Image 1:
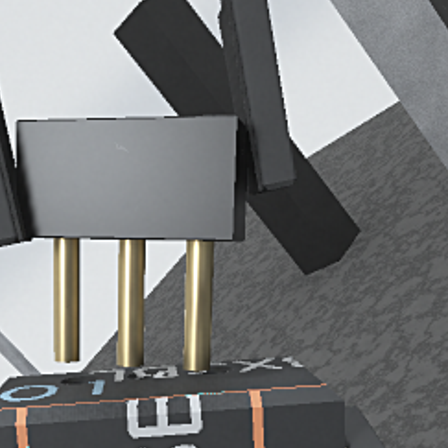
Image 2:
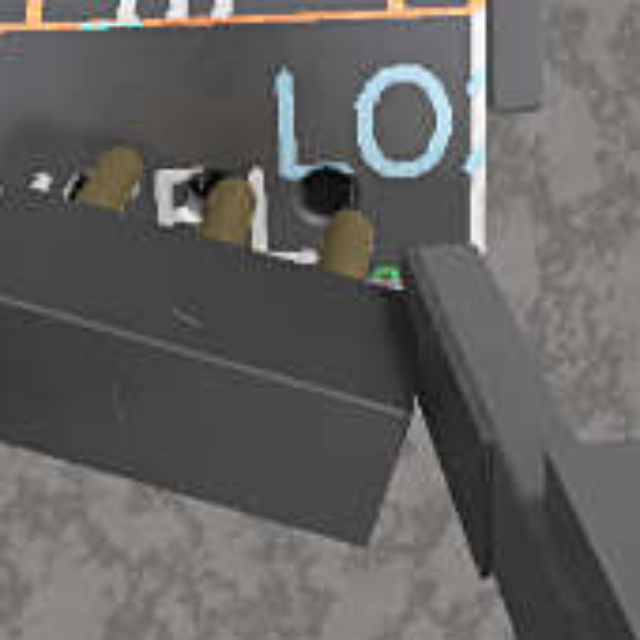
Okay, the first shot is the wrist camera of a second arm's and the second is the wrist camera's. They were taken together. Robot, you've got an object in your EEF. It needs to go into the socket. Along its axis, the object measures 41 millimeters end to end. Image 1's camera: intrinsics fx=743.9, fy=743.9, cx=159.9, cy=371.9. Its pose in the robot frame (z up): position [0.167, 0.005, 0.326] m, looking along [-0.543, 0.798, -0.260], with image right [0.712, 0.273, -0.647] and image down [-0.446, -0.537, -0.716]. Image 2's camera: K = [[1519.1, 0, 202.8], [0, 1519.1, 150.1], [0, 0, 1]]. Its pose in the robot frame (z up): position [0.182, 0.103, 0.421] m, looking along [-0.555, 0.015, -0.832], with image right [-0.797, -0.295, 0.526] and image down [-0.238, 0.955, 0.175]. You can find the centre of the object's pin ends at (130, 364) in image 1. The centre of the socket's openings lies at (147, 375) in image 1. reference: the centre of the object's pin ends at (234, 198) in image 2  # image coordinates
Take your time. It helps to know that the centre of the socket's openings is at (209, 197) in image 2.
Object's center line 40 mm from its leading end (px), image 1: (133, 129)
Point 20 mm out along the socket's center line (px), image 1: (138, 262)
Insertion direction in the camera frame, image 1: [0.07, 0.98, 0.18]
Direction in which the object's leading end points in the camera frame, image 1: [-0.02, 0.99, 0.17]
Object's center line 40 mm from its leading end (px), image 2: (158, 410)
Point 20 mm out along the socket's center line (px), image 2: (193, 285)
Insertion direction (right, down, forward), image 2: [0.08, -0.37, 0.93]
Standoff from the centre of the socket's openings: 2.3 mm
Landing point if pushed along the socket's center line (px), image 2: (235, 190)
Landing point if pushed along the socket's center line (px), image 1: (131, 377)

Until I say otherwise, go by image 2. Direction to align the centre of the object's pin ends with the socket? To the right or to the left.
Left

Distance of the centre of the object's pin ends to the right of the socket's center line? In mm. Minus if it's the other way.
2.5

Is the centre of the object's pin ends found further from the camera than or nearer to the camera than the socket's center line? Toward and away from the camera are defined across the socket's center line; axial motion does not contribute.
Nearer

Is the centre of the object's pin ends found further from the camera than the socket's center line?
No

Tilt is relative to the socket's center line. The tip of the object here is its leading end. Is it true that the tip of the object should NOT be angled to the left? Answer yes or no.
no

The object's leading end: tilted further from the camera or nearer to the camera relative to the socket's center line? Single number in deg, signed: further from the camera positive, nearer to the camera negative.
-2

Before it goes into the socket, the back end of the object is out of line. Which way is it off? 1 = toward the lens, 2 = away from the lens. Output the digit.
2

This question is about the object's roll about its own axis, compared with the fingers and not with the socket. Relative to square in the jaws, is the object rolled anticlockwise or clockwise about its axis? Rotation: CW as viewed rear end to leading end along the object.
Clockwise

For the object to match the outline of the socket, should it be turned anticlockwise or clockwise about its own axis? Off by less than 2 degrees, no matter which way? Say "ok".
Anticlockwise

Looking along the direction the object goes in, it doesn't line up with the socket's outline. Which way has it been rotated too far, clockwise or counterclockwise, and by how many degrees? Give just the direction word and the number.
clockwise 16

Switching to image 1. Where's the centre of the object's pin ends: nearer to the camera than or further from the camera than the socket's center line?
Nearer

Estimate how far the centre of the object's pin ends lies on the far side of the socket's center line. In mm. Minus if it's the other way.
-0.7
